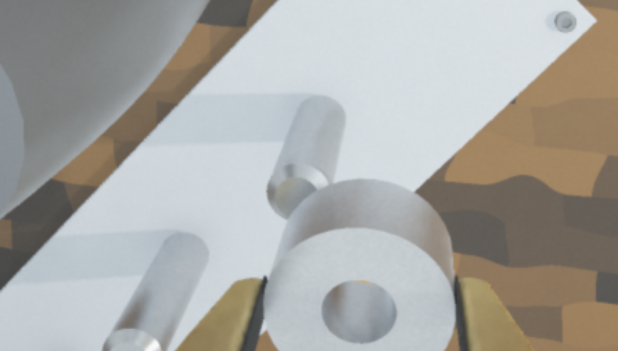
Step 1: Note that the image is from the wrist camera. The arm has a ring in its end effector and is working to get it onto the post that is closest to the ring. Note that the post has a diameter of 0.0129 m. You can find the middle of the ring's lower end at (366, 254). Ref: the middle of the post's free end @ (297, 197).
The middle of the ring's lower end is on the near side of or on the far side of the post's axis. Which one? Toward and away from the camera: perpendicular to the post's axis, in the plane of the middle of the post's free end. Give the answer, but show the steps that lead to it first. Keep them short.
Leading end at (366, 254), post at (297, 197)
Gap along the axis ≈ 3.5 mm
Pushed straight on, it lands at (367, 245)
Its miss has a component of 33.8 px to the far side
Scale that way ≈ 4.55 px/mm
Offset = 33.8 / 4.55 = 7.4 mm
=> Far side

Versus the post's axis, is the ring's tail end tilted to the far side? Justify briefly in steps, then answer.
If it were straight, the ring would be seen about 31° from end-on
It's seen about 34° from end-on
Its tail end leans 34 - 31 = 3° to the far side, so its leading end points to the near side
=> Yes

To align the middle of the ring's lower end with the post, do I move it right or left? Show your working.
Leading end at (366, 254), post at (297, 197)
Gap along the axis ≈ 3.5 mm
Pushed straight on, it lands at (367, 245)
Its miss has a component of 78.0 px right
Scale that way ≈ 5.03 px/mm
Offset = 78.0 / 5.03 = 15.5 mm
=> Left

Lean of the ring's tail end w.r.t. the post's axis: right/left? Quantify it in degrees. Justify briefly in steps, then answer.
Leading end at (366, 254)
10 mm back along its center line: (362, 286)
If it were straight, that would be at (363, 283)
The difference has a component of 0.4 px left
At about 5.43 px/mm, that's 0.4 / 5.43 = 0.1 mm
Its tail end leans asin(0.1 / 10) = 1° that way, so its leading end points right
=> 1 degree left
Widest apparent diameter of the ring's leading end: 172 px
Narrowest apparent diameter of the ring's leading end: 147 px
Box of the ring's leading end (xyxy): [281, 178, 451, 326]
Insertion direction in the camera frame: [0.01, -0.25, 0.97]
